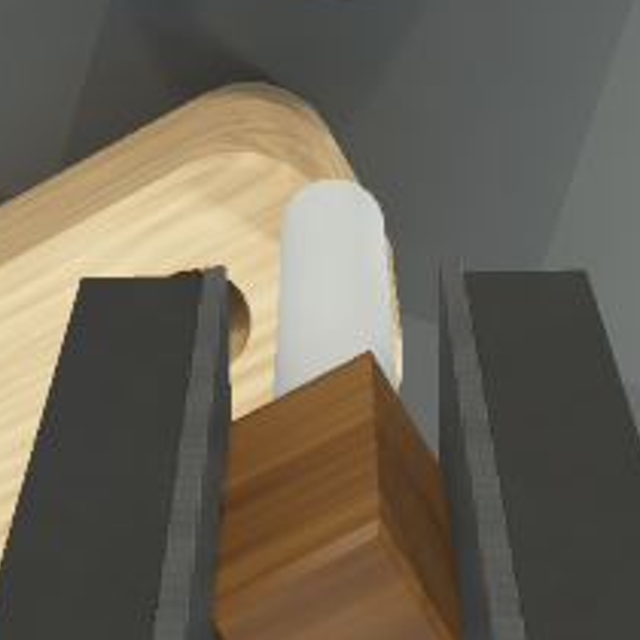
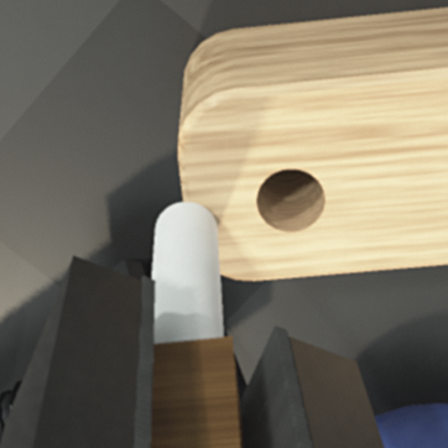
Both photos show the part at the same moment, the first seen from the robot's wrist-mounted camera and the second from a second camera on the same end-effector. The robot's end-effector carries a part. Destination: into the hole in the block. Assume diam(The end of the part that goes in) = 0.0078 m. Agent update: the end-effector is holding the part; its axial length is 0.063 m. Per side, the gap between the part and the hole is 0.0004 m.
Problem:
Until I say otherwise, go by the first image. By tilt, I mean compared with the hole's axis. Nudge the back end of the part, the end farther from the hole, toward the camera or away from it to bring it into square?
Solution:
Toward the camera
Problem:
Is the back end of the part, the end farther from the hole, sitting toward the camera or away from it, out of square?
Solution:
Away from it
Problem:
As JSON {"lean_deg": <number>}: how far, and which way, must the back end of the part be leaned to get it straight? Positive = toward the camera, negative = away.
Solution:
{"lean_deg": 3}
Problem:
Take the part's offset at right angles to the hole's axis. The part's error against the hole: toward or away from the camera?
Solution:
Toward
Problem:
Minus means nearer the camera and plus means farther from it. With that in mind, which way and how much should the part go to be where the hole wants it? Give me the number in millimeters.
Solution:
+9.2 mm
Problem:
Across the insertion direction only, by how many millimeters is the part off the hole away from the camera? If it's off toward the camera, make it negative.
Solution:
-9.2 mm
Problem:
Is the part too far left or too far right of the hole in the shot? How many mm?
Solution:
Right, 9.8 mm
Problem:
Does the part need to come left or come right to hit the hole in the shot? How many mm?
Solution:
Left, 9.8 mm
